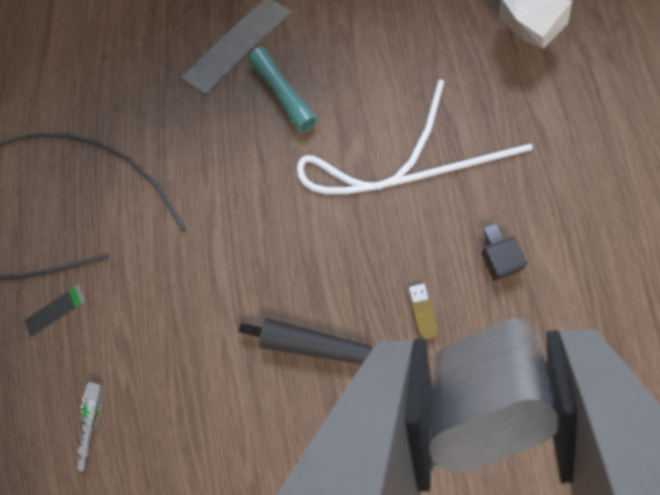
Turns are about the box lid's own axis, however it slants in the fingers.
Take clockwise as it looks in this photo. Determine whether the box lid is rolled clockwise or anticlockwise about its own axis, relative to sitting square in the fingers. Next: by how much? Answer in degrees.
24° anticlockwise

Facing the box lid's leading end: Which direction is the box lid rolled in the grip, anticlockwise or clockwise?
Clockwise

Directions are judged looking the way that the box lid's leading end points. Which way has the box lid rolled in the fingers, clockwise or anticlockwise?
Anticlockwise
